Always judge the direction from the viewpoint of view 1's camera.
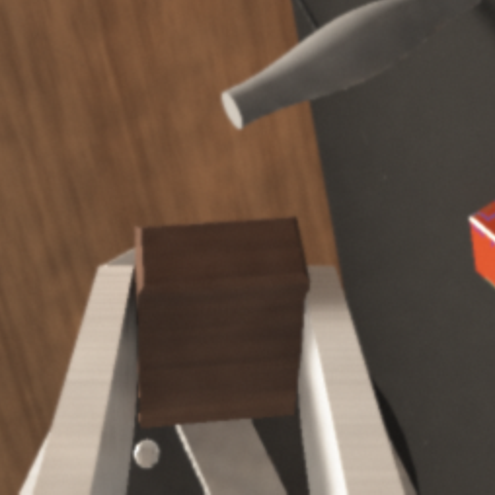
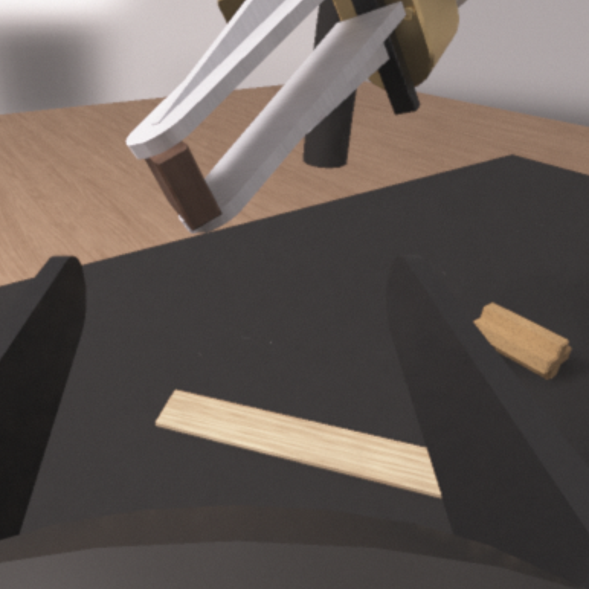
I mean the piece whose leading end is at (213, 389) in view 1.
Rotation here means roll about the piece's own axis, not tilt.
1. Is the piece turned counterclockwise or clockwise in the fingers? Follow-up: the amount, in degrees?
6° counterclockwise

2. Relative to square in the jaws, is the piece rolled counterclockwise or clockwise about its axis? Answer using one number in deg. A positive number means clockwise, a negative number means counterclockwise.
-6

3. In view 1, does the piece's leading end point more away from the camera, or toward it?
away

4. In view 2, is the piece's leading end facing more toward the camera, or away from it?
toward
